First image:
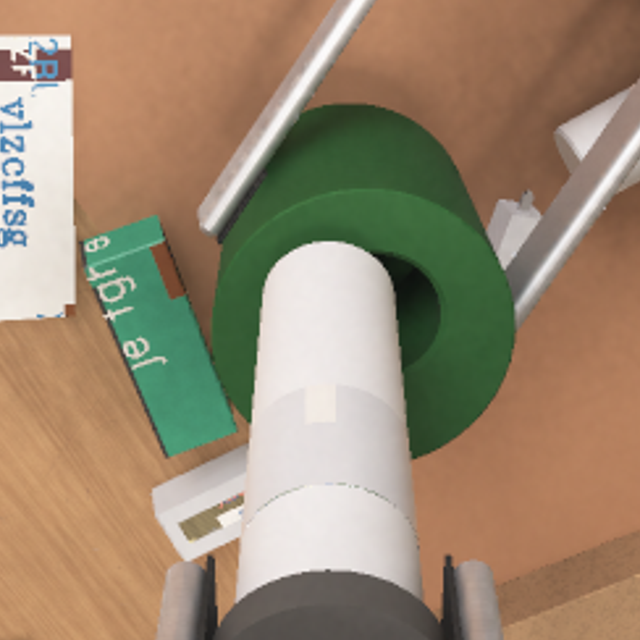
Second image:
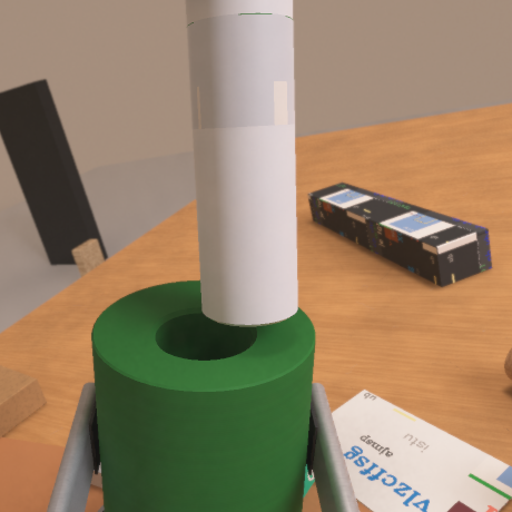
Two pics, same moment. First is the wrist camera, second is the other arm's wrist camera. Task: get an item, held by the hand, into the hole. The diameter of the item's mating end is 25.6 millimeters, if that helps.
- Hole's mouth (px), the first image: [375, 318]
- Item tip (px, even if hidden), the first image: [328, 297]
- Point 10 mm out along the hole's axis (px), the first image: [379, 339]
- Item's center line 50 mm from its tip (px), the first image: [329, 457]
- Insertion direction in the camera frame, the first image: [-0.03, -0.32, 0.95]
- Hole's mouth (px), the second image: [203, 331]
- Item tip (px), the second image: [249, 310]
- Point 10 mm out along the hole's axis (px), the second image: [203, 298]
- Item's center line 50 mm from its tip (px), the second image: [242, 120]
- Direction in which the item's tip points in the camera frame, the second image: [0.05, 0.98, 0.19]
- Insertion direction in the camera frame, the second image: [0.00, 0.95, 0.32]
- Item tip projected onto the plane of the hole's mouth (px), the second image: [249, 332]
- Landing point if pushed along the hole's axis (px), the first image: [327, 284]
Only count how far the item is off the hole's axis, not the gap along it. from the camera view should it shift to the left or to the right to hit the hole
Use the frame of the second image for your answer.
to the left
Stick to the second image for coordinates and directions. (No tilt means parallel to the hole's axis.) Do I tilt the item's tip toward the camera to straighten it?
No.
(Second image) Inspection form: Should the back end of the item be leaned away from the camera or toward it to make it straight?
The back end should be leaned 7.3° toward the camera.
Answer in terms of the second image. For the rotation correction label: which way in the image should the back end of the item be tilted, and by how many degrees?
Right, 3.4°
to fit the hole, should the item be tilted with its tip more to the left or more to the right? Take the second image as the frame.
left
